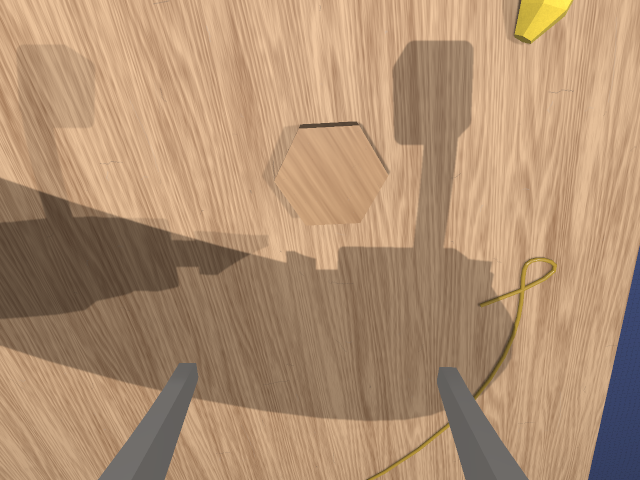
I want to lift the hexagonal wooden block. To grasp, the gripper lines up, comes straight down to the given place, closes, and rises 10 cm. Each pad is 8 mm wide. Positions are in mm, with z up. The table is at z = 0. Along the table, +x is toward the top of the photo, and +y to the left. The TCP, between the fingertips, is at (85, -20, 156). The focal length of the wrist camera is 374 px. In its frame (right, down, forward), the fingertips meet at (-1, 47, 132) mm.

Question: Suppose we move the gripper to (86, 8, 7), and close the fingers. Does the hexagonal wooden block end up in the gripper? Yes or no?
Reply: No
